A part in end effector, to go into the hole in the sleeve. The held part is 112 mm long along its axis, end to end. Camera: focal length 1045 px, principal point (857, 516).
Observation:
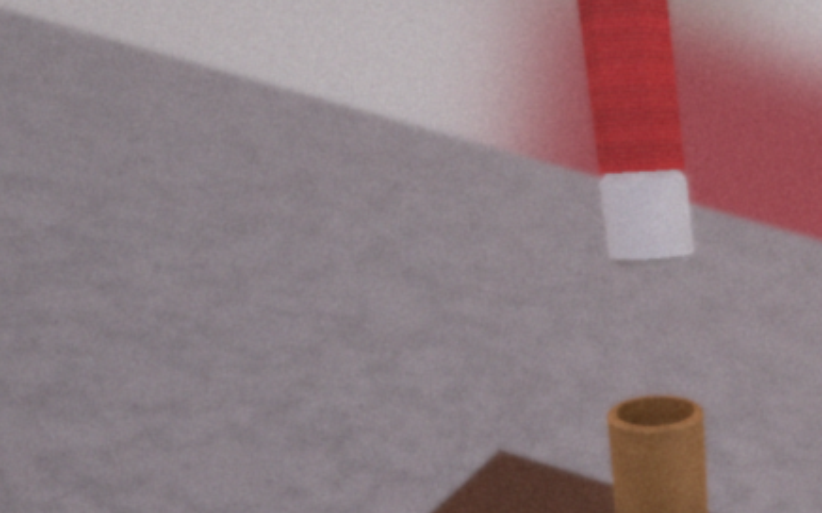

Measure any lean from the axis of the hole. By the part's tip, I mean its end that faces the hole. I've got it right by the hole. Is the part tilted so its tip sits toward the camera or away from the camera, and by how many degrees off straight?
Tip toward the camera, 9°
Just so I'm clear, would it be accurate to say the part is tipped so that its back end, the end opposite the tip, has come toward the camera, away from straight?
No
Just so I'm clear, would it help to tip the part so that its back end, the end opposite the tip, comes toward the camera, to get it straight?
Yes
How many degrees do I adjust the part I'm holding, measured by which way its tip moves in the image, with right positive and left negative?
-3°
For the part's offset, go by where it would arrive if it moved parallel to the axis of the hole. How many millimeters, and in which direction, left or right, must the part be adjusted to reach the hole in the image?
1.0 mm, left
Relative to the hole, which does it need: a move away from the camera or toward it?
away
